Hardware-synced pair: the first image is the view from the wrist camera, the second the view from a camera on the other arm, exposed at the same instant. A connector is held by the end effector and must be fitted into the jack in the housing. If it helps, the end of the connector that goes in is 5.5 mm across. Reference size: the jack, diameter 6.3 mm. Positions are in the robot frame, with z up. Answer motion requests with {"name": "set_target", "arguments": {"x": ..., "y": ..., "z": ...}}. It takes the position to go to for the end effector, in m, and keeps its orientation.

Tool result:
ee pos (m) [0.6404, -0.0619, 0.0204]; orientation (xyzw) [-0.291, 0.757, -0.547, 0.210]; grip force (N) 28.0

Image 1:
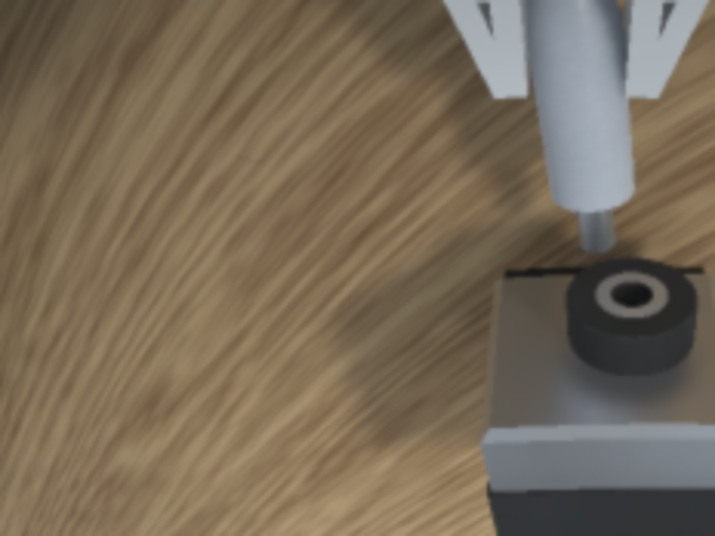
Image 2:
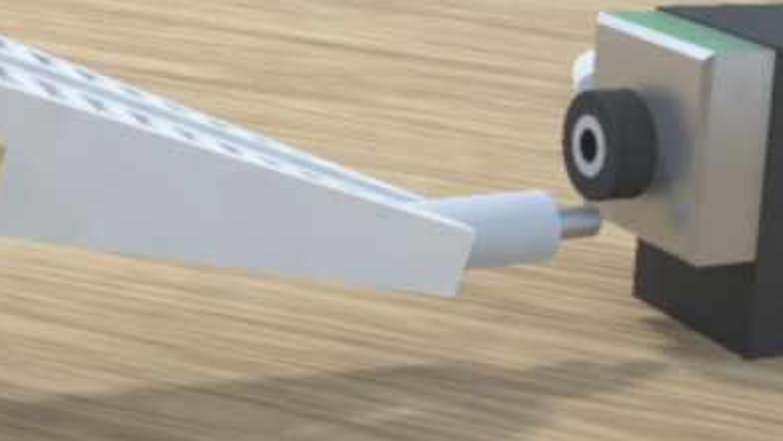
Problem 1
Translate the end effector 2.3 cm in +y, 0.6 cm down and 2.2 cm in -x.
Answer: {"name": "set_target", "arguments": {"x": 0.6184, "y": -0.0389, "z": 0.0144}}
